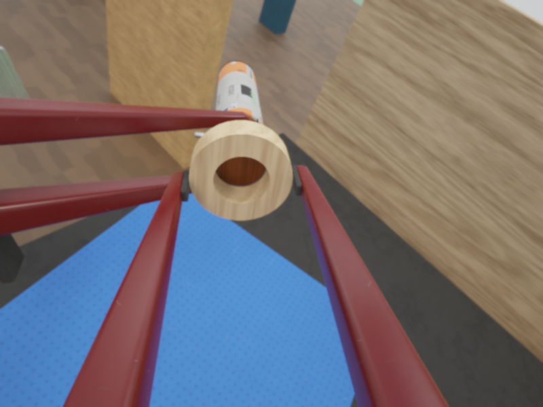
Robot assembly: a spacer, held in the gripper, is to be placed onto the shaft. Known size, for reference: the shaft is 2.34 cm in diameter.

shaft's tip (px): (241,165)
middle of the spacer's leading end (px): (240,165)
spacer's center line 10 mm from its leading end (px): (241,177)
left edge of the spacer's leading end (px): (192,167)
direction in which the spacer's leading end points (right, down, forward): [-0.10, -0.61, 0.78]
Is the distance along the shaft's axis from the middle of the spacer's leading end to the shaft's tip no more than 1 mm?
yes
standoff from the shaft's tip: 0.6 mm
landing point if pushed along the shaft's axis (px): (240,164)
